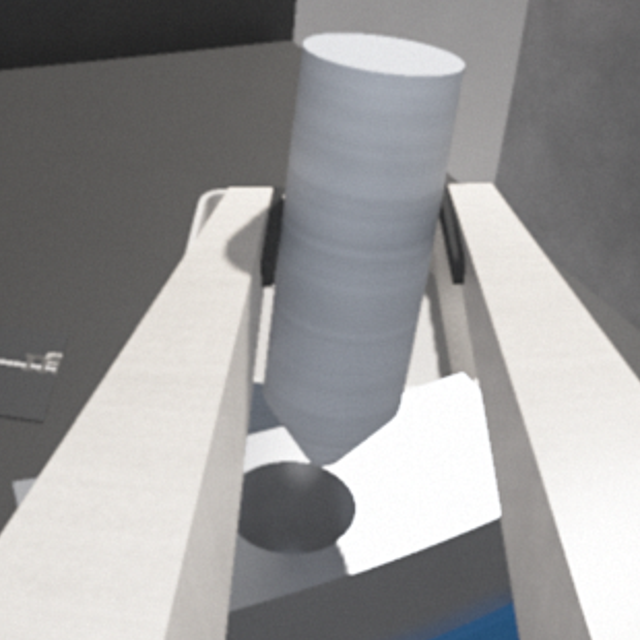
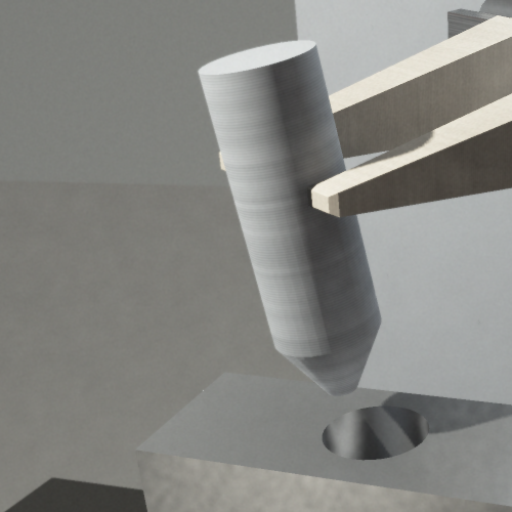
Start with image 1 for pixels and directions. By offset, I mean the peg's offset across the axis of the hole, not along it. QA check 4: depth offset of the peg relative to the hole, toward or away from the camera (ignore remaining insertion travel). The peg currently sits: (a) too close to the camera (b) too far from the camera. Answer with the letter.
b
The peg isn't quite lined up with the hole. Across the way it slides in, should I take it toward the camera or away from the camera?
toward
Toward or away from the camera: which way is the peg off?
Away from the camera
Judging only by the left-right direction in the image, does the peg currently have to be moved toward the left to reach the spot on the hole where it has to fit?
Yes
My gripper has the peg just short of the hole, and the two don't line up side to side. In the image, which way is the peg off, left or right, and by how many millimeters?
Right, 5.3 mm
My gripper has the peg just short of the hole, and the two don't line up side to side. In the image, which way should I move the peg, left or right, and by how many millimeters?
Left, 5.3 mm
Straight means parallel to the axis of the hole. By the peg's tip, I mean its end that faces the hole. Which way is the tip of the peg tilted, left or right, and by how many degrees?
Left, 4 degrees
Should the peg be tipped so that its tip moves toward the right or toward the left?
Its tip should move toward the right.
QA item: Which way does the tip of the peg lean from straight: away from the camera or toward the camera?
The tip leans 5° toward the camera.
